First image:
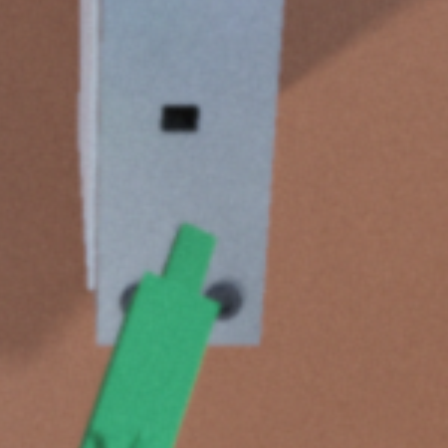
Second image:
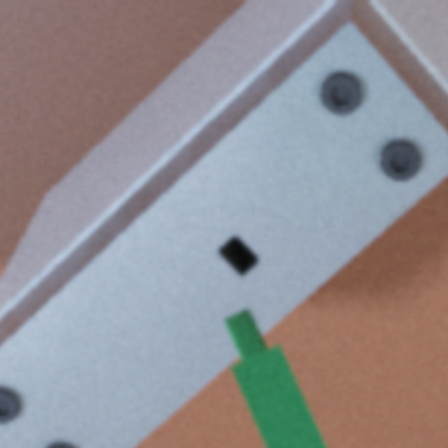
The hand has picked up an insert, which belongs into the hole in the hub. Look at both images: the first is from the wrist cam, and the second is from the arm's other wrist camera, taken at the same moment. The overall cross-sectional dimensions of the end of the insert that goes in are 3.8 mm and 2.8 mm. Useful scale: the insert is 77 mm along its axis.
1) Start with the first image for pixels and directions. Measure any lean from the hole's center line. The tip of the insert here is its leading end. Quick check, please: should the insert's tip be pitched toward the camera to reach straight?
No
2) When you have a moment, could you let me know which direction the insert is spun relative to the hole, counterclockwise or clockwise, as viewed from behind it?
Clockwise
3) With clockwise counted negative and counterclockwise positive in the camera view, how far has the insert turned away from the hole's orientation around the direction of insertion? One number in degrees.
-22°
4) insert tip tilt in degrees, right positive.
15
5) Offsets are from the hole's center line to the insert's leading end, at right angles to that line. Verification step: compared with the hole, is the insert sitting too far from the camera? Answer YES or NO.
YES
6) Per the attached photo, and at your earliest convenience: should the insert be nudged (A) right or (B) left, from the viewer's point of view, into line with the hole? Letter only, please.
A
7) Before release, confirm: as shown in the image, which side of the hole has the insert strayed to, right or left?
Left
